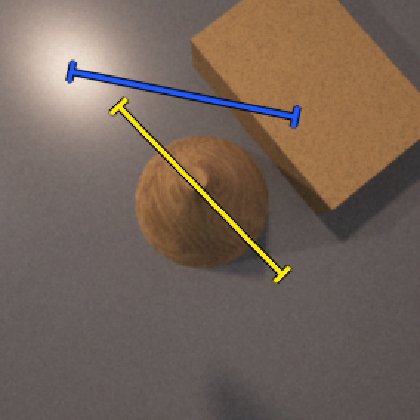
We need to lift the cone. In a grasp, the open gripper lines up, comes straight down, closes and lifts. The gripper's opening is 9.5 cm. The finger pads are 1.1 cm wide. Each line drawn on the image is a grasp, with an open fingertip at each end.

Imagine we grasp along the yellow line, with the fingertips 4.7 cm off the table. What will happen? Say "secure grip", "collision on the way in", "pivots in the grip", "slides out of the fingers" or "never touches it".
secure grip
